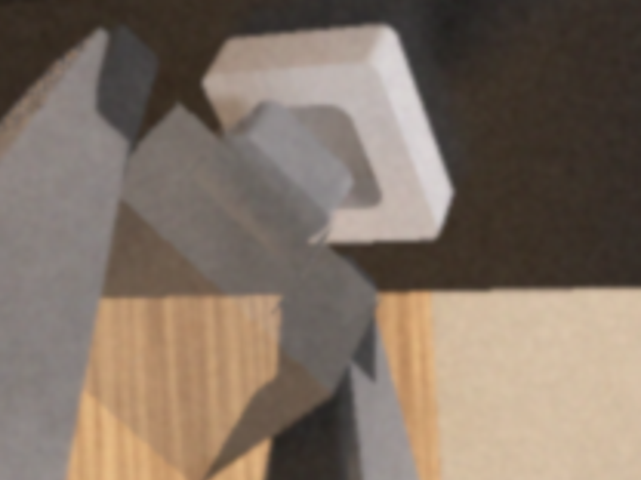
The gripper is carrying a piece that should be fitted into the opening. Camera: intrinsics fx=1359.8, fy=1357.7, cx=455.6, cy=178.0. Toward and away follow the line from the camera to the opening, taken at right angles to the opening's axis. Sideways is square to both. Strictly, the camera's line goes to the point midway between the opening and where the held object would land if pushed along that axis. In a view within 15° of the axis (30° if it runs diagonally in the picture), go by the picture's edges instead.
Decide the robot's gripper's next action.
Swing the piece's rear end 6° right and 10° farther from the camera, pivoting on its leading end. Roll it 33° clockwise, as seen from its rear end. Move the piece 3.3 mm right and 2.0 mm farther from the camera. Then slide it straight in.

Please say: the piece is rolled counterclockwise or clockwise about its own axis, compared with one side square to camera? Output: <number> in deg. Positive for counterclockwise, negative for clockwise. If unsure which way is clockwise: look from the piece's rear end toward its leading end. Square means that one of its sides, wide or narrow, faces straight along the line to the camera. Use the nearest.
-11

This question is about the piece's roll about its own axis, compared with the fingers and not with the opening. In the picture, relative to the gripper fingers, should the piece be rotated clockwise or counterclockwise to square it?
It should be rotated clockwise.

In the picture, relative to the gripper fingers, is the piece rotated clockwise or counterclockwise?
It's rotated counterclockwise.
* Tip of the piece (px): (290, 157)
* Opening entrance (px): (323, 159)
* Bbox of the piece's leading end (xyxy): [224, 94, 356, 217]
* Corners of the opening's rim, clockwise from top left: (256, 109), (345, 102), (387, 207), (303, 211)
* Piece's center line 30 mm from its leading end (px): (171, 320)
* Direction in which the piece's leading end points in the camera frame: [0.25, -0.50, 0.83]
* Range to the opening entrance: 15.1 cm
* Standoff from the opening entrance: 3.8 mm
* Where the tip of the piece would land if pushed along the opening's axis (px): (301, 134)
